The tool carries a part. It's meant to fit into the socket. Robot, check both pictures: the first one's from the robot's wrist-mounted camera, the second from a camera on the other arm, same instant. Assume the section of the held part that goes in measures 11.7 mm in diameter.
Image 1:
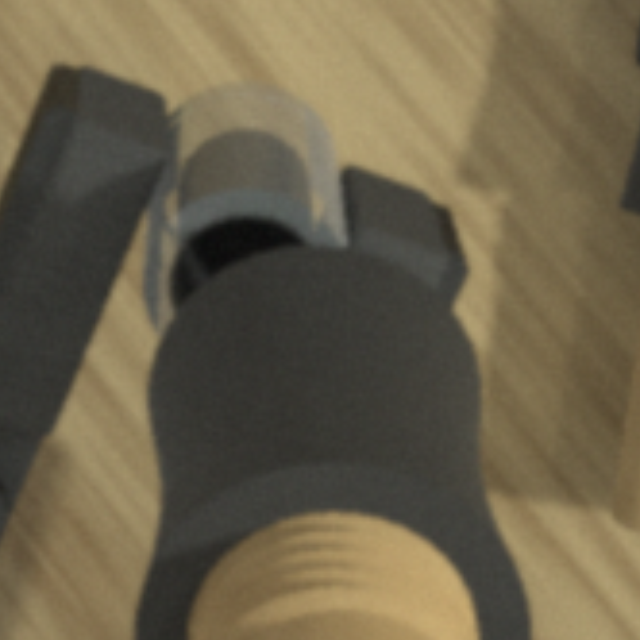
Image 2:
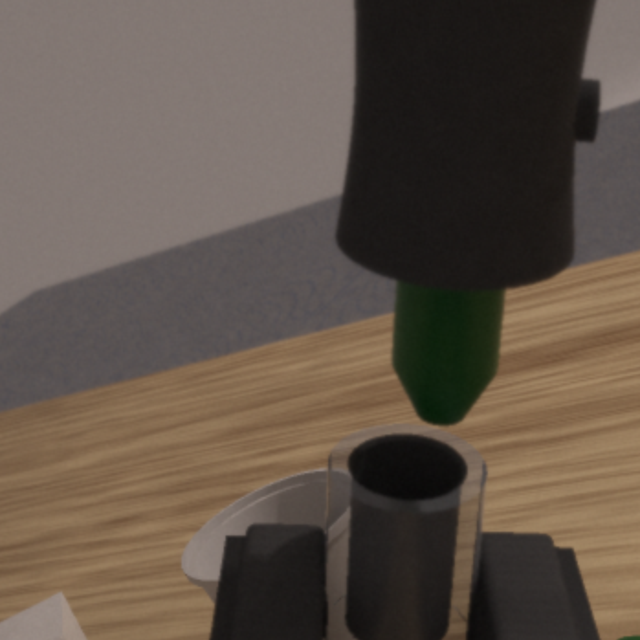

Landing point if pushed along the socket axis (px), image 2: (437, 447)
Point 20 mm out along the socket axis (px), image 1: (249, 394)
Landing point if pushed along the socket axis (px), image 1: (304, 260)
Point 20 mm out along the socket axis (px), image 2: (418, 301)
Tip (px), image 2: (440, 413)

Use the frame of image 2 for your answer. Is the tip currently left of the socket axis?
No
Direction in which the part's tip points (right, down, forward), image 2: [-0.04, 0.92, 0.39]

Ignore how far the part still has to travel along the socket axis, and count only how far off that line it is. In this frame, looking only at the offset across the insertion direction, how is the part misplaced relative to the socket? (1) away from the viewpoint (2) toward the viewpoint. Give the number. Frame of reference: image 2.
1

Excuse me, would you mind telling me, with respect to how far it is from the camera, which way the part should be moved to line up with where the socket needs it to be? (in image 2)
Nearer the camera
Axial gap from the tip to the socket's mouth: 4.4 mm
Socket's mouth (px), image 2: (407, 465)
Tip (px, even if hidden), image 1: (305, 282)
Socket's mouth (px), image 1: (246, 285)
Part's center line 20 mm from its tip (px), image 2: (453, 248)
